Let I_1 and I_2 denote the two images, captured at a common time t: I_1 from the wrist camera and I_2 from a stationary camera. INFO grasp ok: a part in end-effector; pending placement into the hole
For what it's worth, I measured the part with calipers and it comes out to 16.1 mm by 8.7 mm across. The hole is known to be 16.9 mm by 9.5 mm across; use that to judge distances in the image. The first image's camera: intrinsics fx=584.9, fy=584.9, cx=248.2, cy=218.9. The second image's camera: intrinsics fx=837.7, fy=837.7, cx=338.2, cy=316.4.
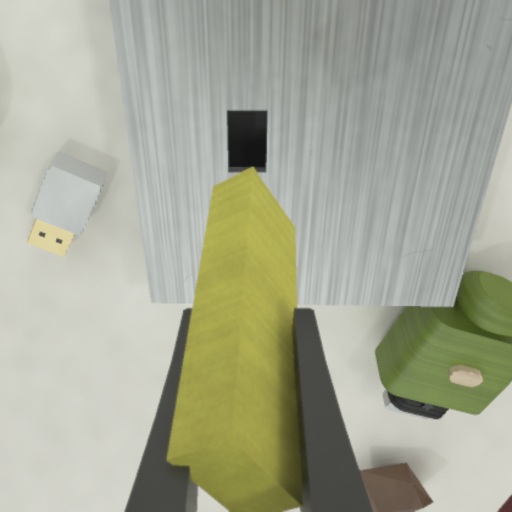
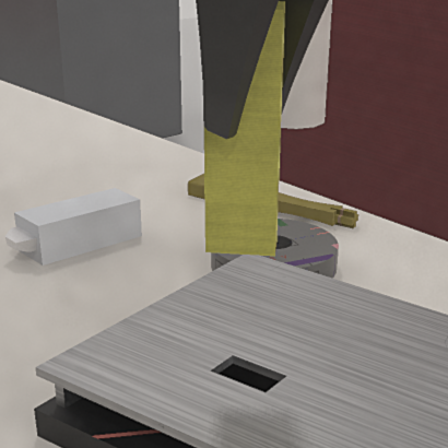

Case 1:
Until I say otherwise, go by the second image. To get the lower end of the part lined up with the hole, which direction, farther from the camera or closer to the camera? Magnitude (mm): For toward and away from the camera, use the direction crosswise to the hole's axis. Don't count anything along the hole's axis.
closer, 4.1 mm

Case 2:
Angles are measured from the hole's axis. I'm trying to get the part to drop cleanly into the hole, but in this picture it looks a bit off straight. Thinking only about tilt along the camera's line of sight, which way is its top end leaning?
Toward the camera

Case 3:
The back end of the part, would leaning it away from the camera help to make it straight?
Yes

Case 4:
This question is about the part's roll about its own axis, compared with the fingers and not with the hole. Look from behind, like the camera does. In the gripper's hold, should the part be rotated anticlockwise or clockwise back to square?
It should be rotated clockwise by 31 degrees.

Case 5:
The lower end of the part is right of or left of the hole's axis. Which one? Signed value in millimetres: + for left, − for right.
2.1

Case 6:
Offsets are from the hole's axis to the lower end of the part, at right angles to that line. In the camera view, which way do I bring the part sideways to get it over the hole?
To the right

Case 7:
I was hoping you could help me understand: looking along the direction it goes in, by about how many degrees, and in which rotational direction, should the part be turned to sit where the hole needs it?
31° clockwise

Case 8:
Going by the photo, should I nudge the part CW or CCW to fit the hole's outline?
Nudge it 31° CW.
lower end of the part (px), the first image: (255, 207)
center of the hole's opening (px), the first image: (247, 142)
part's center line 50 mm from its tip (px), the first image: (239, 448)
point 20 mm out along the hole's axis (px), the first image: (245, 188)
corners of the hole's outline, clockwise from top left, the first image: (226, 110), (267, 110), (266, 172), (228, 172)
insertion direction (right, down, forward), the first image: [0.02, -0.59, 0.80]
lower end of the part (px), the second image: (241, 246)
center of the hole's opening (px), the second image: (248, 373)
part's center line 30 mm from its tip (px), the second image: (243, 121)
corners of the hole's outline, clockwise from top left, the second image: (209, 370), (232, 355), (287, 375), (265, 392)
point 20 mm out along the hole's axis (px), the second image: (249, 302)
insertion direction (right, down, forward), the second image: [-0.07, 0.88, 0.47]
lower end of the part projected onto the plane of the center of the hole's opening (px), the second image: (240, 364)
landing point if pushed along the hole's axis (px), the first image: (256, 127)
